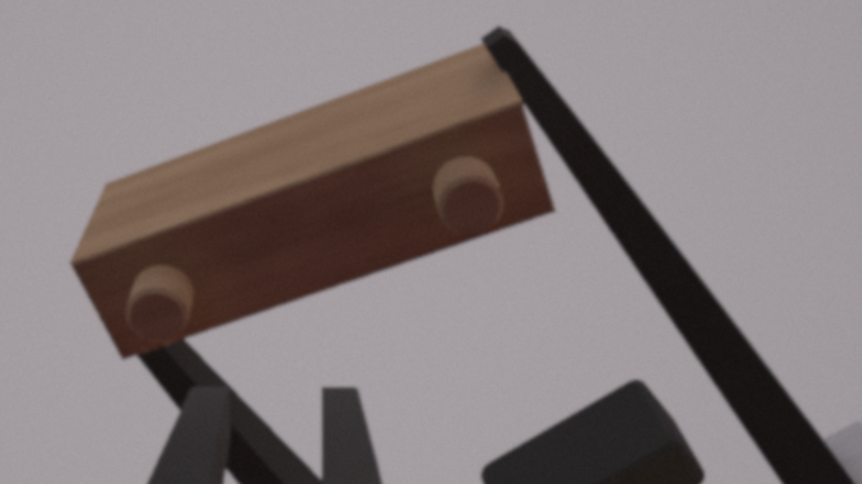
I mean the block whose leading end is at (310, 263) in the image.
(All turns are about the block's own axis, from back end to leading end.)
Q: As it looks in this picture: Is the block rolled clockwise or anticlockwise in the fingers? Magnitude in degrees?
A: clockwise, 16°
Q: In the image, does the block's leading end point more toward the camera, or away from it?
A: toward
